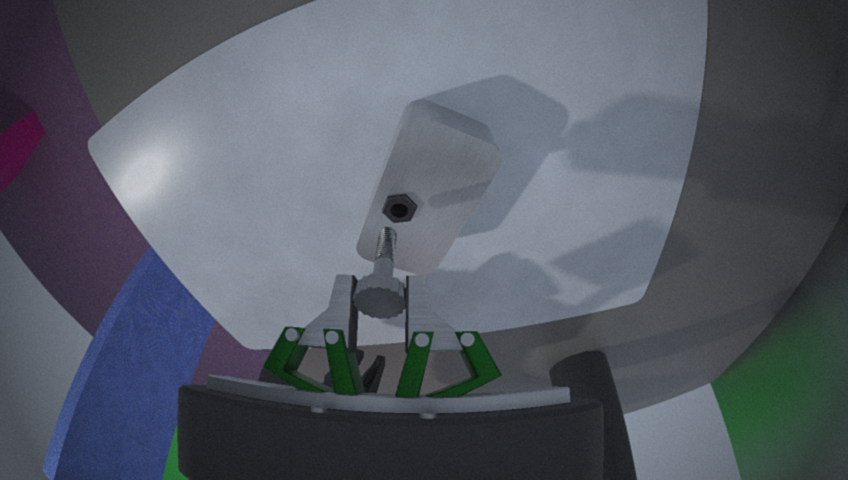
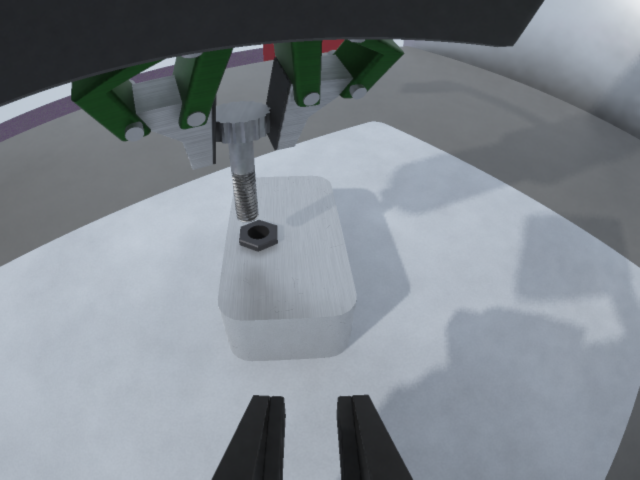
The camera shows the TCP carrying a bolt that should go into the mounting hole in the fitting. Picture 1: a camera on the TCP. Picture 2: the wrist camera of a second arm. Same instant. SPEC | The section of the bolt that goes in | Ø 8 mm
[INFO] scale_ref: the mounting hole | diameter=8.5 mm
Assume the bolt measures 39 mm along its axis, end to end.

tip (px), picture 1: [388, 232]
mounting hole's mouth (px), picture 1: [399, 210]
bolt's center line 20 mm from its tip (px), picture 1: [383, 265]
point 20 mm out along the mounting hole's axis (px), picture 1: [396, 239]
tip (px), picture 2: [247, 216]
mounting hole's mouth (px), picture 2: [258, 232]
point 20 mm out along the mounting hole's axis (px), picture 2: [254, 187]
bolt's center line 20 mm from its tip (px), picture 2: [242, 166]
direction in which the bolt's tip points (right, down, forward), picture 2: [-0.04, 0.76, 0.65]
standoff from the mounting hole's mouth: 11.4 mm
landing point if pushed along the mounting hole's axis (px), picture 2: [250, 241]
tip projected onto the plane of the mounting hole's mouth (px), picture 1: [390, 217]
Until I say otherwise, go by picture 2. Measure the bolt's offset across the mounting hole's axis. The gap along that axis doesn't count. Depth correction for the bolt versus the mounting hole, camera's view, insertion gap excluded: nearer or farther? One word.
farther
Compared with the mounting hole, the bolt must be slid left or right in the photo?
Right
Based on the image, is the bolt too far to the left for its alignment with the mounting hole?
Yes
